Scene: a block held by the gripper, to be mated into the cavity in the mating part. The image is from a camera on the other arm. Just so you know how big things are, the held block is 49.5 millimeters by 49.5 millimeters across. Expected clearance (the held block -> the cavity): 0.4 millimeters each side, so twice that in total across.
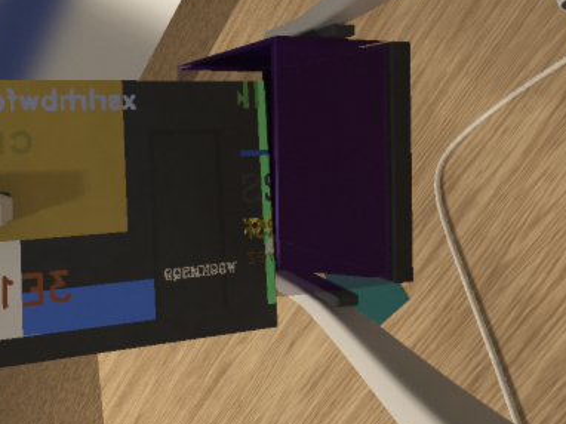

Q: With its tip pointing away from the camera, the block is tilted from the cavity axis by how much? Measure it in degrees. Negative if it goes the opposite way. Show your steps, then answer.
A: If it were straight, the block would be seen about 64° from end-on
It's seen about 64° from end-on
Its rear end leans 64 - 64 = 0°
So: 0
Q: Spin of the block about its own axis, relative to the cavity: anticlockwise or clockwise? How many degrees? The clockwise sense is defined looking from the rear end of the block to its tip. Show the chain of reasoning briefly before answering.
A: Across its tip, its midline runs from x=213, y=97 to x=223, y=294
Matched to the cavity, that would run from x=216, y=97 to x=220, y=293
So it's rolled about 3° anticlockwise
So: anticlockwise, 3 degrees
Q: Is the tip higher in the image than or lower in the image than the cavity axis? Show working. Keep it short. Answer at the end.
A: Tip at x=218, y=195, cavity at x=217, y=159
Gap along the axis ≈ 0.6 mm
Pushed straight in, it lands at x=220, y=195
Its miss has a component of 36.0 px toward the bottom of the picture
Scale that way ≈ 4.04 px/mm
Offset = 36.0 / 4.04 = 8.9 mm
So: lower
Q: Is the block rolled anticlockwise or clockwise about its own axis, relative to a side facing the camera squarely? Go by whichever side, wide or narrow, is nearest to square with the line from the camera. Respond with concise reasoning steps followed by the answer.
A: Across its tip, its midline runs from x=213, y=97 to x=223, y=294
Square to the camera, that would run from x=210, y=99 to x=227, y=296
So it's rolled about 5° clockwise
So: clockwise
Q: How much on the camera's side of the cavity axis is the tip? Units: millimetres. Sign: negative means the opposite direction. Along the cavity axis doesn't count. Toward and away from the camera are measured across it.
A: 0.7
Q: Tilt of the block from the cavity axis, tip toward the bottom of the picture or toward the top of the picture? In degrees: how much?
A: up, 1 degree
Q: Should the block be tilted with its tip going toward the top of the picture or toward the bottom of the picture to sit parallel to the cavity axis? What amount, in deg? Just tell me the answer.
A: down, 1 degree
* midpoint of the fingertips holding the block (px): x=1, y=198
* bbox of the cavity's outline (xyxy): [178, 43, 273, 288]
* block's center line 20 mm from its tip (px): x=141, y=200
